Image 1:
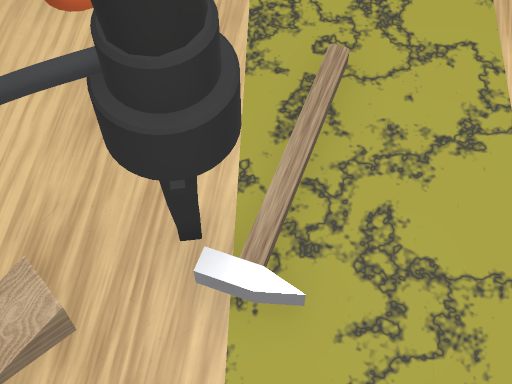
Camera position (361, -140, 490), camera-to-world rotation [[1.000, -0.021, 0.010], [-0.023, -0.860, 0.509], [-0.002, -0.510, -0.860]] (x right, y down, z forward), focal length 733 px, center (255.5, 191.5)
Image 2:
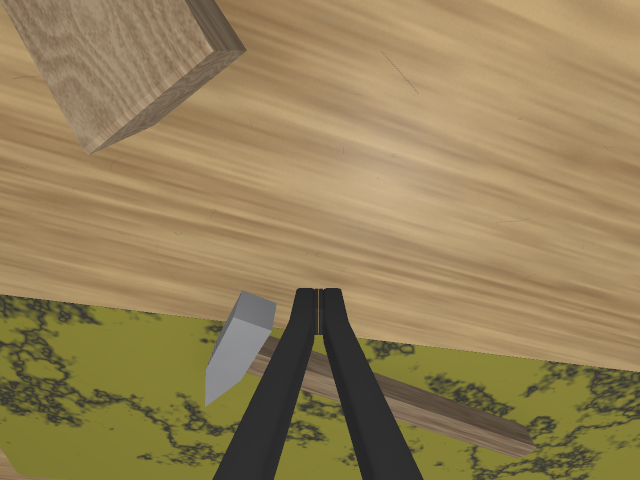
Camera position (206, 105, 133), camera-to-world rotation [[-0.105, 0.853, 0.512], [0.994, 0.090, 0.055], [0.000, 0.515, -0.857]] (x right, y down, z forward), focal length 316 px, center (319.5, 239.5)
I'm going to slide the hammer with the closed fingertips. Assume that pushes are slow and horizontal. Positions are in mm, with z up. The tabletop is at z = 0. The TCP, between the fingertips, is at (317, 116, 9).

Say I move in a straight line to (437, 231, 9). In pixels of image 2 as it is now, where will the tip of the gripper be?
(457, 436)

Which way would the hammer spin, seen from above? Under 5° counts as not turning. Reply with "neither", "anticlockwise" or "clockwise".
clockwise
